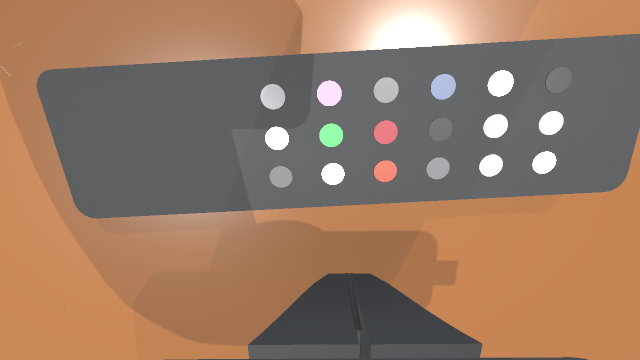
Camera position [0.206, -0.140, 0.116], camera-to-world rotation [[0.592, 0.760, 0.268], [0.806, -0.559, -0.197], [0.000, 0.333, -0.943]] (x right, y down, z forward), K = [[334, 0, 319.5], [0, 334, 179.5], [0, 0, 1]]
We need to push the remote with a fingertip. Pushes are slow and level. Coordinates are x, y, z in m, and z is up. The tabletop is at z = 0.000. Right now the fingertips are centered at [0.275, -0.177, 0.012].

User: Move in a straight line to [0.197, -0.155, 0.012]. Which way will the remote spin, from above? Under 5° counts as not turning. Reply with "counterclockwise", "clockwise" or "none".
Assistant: clockwise

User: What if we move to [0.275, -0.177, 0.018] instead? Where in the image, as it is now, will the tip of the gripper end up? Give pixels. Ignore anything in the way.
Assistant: [349, 295]

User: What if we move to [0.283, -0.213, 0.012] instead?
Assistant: [286, 343]

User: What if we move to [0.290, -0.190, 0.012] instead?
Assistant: [344, 327]
